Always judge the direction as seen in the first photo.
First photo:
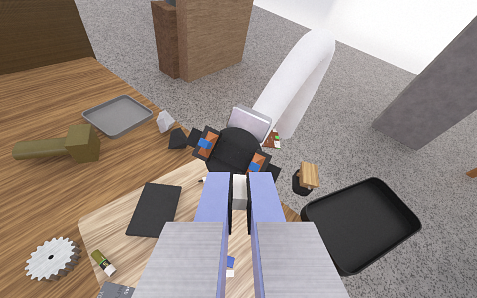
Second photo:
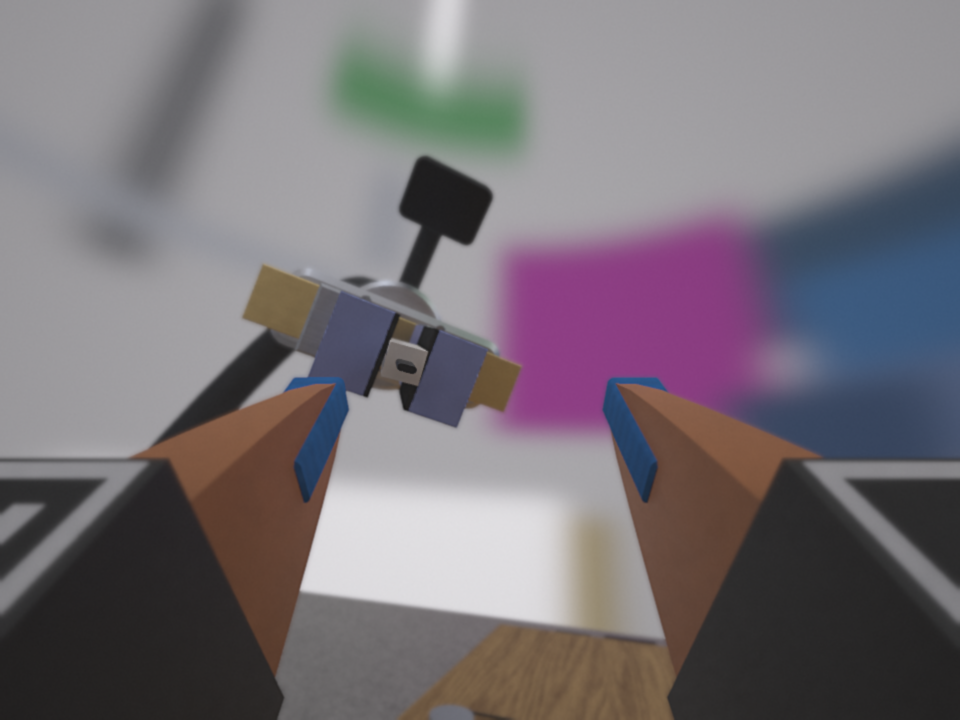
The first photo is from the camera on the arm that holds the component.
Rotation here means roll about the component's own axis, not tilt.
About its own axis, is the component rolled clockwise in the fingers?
yes
